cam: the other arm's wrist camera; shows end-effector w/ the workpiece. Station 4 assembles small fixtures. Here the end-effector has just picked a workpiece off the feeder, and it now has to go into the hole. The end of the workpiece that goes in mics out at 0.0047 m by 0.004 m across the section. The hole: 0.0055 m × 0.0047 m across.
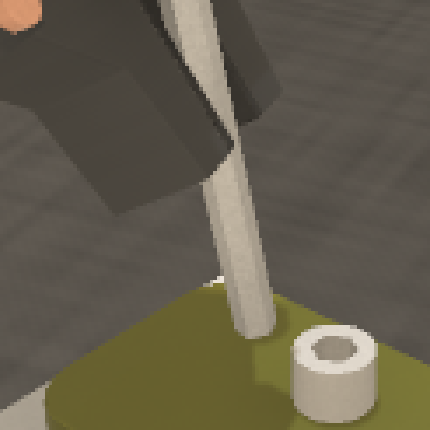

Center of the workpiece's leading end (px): (256, 326)
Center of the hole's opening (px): (334, 348)
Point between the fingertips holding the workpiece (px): (201, 150)
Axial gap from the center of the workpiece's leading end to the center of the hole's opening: 1.6 mm
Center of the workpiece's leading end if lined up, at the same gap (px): (334, 336)
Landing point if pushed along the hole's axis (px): (256, 338)
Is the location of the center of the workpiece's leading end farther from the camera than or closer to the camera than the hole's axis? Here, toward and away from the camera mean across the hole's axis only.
Farther
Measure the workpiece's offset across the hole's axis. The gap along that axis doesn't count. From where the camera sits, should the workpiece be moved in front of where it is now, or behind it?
in front
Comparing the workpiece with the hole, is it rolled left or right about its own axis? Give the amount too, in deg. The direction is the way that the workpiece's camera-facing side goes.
Hard to tell from this view: somewhere between 15.0° right and 48.0° right. A closer look or another angle would help.
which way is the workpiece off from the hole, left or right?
left
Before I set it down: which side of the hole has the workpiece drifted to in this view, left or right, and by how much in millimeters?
Left, 8.6 millimeters
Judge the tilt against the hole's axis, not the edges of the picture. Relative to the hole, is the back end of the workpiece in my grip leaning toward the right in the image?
No
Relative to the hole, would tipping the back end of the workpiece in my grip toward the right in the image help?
Yes
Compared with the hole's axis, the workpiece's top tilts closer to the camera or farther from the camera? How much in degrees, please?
Closer, 9.6°
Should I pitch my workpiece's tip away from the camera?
No.
